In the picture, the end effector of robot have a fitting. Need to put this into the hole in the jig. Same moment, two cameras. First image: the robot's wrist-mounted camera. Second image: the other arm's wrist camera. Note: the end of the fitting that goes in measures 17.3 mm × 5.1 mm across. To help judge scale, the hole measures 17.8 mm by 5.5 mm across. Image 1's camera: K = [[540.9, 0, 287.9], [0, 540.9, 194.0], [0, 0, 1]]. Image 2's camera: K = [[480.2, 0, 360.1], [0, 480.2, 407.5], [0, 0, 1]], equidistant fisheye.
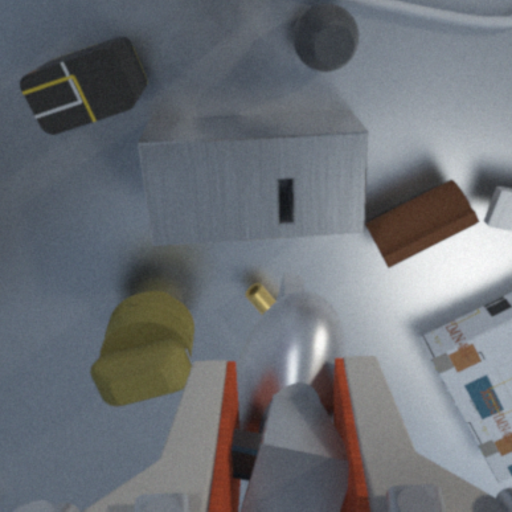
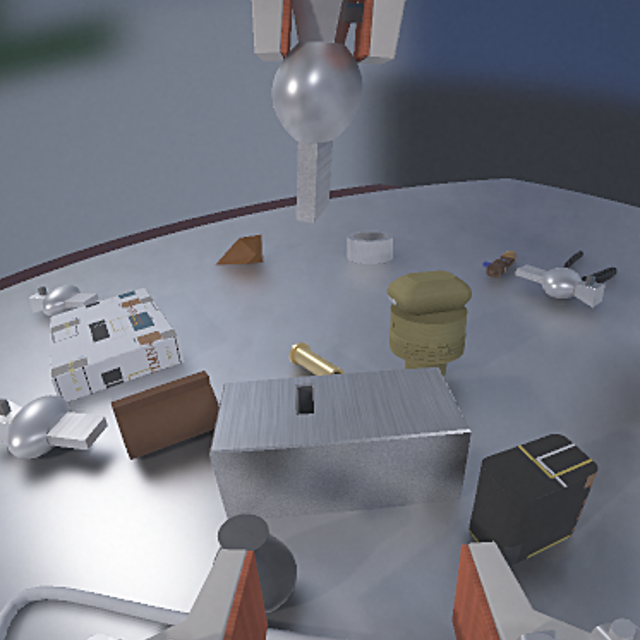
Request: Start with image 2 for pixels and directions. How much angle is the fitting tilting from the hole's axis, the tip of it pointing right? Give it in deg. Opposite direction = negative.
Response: -4.4
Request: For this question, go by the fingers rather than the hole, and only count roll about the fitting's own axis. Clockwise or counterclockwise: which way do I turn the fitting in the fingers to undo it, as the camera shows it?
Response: counterclockwise
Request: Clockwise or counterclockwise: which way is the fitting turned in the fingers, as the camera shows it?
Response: clockwise
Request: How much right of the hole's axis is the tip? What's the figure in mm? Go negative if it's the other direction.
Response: 6.4
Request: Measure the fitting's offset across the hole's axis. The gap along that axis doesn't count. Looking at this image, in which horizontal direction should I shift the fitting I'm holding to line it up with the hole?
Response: To the left.
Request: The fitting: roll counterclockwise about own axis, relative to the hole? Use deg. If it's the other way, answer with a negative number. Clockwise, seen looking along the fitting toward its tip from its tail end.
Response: -16.5
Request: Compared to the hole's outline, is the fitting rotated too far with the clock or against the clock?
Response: with
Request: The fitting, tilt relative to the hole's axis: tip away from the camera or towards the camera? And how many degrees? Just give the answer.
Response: 8.4° away
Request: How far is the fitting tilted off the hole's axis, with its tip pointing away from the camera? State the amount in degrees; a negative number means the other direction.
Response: 8.4
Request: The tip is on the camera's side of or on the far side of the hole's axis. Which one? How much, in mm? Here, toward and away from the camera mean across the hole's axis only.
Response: 0.2 mm to the far side
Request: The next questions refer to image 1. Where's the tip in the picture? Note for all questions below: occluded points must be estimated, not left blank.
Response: (285, 302)
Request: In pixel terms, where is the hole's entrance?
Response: (286, 202)
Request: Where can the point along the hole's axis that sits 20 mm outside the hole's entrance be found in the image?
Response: (292, 226)
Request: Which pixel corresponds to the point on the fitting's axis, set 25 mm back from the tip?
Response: (287, 354)
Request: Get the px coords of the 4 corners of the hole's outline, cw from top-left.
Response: (278, 180), (293, 179), (294, 223), (279, 224)
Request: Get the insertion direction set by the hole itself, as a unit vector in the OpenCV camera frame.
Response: [-0.10, -0.40, 0.91]
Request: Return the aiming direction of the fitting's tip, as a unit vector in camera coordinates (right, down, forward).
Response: [-0.02, -0.27, 0.96]
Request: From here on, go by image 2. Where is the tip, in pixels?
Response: (313, 213)
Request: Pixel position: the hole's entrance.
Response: (305, 398)
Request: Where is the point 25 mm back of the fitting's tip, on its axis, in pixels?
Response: (317, 127)
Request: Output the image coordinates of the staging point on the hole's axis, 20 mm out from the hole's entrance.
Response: (300, 345)
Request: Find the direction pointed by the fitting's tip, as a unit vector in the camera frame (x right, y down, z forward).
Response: [-0.08, 0.74, 0.67]
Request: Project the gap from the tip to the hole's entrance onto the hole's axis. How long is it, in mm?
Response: 62.0 mm
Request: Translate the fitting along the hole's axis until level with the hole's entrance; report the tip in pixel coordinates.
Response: (324, 396)
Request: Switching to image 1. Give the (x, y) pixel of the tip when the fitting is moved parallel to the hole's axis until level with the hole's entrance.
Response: (268, 203)
